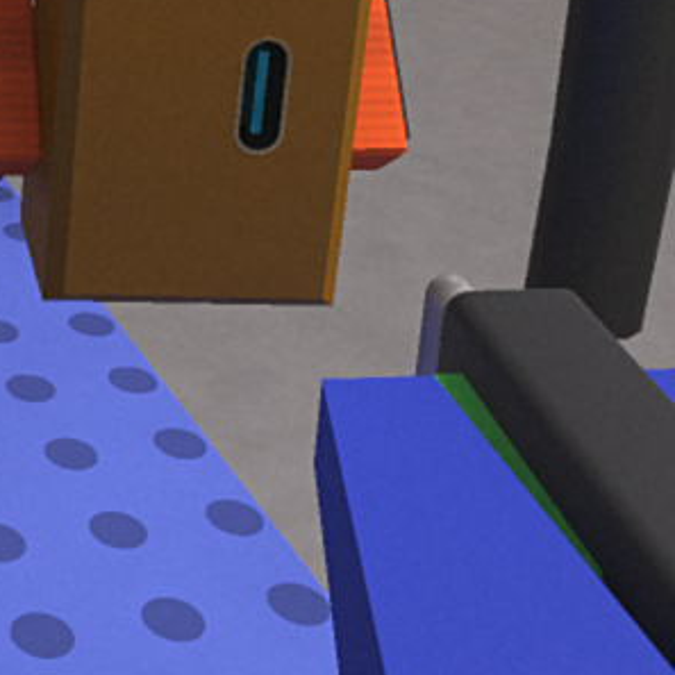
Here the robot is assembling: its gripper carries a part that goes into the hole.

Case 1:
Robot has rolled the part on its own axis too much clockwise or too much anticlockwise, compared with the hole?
anticlockwise
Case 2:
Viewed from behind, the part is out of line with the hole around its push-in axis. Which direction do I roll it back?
Clockwise
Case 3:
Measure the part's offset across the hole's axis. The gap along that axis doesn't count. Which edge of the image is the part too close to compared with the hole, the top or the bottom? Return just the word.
bottom
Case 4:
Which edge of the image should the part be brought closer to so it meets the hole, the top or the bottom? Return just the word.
top
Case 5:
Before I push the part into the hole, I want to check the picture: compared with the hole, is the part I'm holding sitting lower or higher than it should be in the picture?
lower
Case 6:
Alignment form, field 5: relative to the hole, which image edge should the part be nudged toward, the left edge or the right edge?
Left edge
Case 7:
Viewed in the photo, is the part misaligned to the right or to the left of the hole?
Right
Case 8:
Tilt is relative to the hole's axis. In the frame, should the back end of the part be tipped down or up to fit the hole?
up
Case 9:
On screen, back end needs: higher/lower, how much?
Higher, 3°
